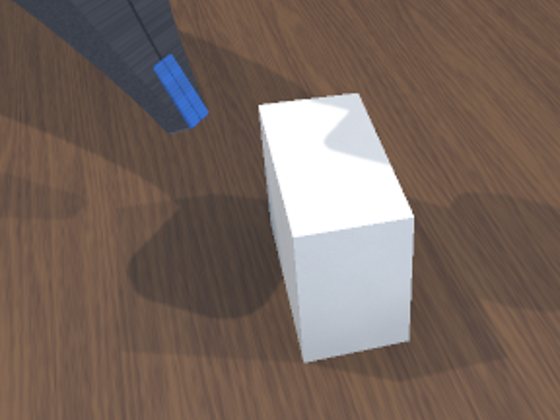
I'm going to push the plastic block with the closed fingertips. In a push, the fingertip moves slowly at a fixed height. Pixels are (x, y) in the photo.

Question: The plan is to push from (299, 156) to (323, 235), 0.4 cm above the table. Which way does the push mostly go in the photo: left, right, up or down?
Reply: down

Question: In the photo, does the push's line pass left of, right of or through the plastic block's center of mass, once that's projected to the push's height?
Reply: Through it

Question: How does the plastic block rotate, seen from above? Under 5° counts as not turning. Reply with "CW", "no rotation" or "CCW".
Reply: no rotation
